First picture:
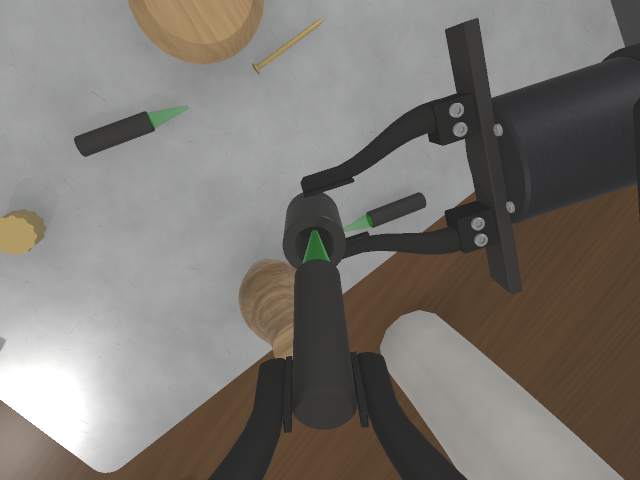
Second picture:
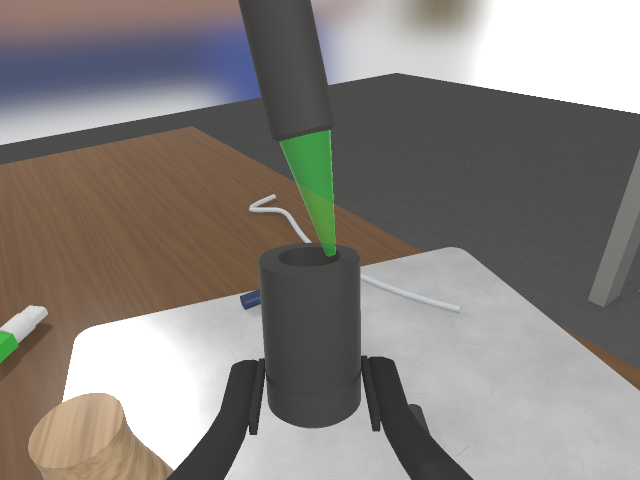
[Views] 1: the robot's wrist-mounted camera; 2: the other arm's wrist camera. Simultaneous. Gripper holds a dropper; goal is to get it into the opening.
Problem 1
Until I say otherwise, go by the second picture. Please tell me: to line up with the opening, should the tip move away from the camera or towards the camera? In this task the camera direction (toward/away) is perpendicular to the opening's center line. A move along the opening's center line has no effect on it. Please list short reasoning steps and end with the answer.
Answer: The second picture: tip at [331, 254], opening at [309, 256]
The first picture: tip at [314, 232], opening at [314, 245]
Let g be the gap along the axis, d the offset away from the second picture's camera, and s the offset to the right in the second picture
s ≈ 5.3 mm
In the second picture it looks 0.1 mm out along the axis: 0.95 g + 0.3 d - 0.01 s = 0.1
In the first picture it looks 0.4 mm across the axis (right is positive): -0.98 d - 0.21 s = 0.4
Solving: g = 0.6 mm, d = -1.5 mm
=> away
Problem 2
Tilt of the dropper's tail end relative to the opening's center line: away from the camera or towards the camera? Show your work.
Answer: If it were straight, the dropper would be seen about 73° from end-on
It's seen about 76° from end-on
Its tail end leans 76 - 73 = 3° away from the camera, so its tip points towards the camera
=> away
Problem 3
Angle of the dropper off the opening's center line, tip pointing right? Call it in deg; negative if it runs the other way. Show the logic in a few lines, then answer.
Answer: Tip at [331, 254]
50 mm back along its center line: [281, 34]
If it were straight, that would be at [325, 25]
The difference has a component of 44.5 px left
At about 4.73 px/mm, that's 44.5 / 4.73 = 9.4 mm
Its tail end leans asin(9.4 / 50) = 11° that way, so its tip points right
=> 11
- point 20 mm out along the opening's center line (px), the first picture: [316, 266]
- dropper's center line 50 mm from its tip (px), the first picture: [319, 321]
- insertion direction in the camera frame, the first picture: [-0.02, -0.34, 0.94]
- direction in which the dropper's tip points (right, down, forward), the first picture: [-0.03, -0.52, 0.85]
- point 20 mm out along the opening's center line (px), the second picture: [306, 173]
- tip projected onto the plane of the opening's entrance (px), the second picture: [331, 257]
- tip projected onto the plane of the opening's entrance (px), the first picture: [314, 232]
